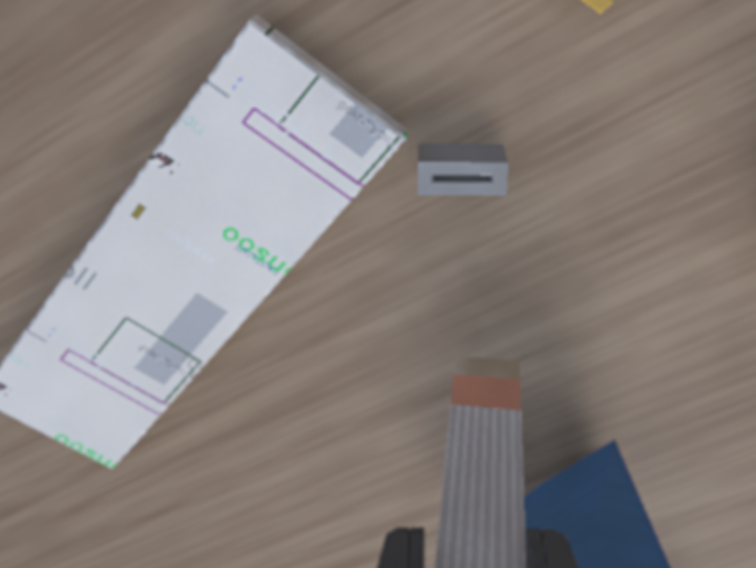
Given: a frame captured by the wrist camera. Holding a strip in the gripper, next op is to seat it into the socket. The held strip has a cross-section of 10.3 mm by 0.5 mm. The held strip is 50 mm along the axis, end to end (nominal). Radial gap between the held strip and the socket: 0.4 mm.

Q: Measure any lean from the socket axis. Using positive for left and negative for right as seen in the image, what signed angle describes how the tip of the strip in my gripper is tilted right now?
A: -5.9°
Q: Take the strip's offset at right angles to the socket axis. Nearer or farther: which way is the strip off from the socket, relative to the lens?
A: Farther
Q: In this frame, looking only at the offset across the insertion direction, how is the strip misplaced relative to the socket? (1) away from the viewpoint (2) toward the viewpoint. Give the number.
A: 1
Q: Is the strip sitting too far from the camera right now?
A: Yes
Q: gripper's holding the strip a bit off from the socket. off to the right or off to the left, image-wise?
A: to the right
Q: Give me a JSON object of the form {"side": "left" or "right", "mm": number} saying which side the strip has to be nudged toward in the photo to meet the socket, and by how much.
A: {"side": "left", "mm": 1.2}
